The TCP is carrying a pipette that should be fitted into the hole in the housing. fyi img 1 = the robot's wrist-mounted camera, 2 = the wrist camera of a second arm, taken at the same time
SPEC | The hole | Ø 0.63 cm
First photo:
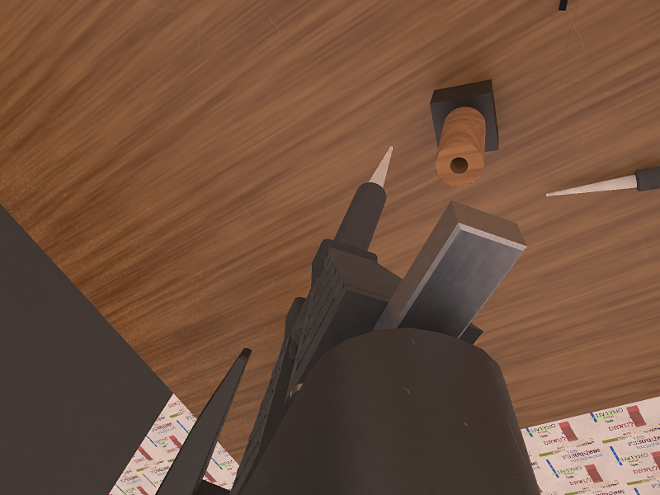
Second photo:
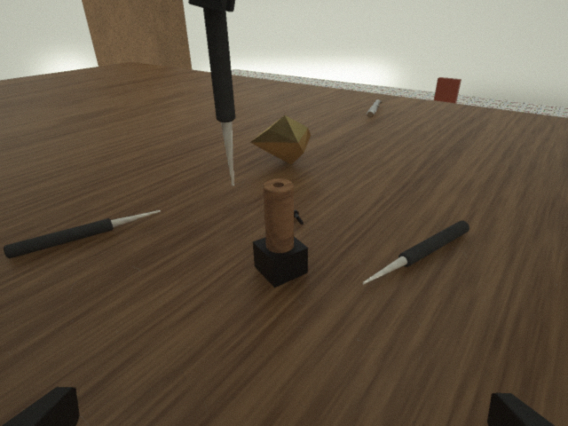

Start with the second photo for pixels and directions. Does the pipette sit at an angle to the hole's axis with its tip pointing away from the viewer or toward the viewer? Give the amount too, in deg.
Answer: away, 2.0 deg
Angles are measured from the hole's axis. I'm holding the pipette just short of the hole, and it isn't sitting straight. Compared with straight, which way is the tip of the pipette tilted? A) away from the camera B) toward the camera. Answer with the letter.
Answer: A
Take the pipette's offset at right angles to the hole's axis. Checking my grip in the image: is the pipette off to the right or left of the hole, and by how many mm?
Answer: Left, 24.6 mm
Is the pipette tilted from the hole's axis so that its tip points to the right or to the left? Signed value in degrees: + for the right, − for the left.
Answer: 0.3
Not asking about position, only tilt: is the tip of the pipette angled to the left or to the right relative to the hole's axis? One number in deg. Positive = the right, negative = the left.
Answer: 0.3
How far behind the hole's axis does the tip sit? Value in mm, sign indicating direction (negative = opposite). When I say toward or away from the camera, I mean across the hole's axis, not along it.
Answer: -0.7
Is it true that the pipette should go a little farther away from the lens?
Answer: Yes
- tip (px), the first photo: (391, 147)
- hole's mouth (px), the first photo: (459, 165)
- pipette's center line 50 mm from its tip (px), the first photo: (362, 217)
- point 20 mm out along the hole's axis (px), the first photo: (455, 189)
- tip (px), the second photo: (233, 185)
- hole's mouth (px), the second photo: (278, 184)
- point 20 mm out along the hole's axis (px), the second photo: (277, 150)
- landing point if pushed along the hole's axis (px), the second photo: (233, 187)
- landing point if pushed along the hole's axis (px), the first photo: (391, 146)
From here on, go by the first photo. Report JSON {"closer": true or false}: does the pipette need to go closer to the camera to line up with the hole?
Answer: {"closer": false}
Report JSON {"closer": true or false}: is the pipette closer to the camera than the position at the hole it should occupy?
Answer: {"closer": true}
